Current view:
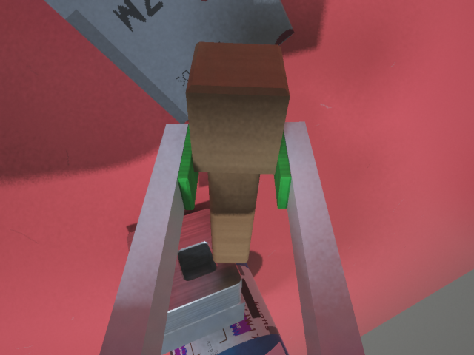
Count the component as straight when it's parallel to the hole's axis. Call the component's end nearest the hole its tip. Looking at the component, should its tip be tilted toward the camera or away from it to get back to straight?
toward
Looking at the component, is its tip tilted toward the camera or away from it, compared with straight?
away
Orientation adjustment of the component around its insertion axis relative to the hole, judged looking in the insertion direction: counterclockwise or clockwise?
counterclockwise
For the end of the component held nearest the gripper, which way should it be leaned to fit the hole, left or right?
left
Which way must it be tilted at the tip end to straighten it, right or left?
right
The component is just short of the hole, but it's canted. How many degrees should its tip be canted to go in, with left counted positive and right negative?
-2°
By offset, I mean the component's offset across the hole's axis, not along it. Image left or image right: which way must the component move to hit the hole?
Image left
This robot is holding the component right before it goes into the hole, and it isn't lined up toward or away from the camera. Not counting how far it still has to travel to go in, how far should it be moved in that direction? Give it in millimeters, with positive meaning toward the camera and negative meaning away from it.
-2.3 mm
